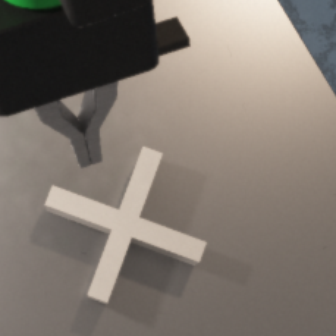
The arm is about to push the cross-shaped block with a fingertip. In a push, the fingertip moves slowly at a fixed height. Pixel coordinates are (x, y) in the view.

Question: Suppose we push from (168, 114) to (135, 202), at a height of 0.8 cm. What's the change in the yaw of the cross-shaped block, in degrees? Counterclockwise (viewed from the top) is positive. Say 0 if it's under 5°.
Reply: 0
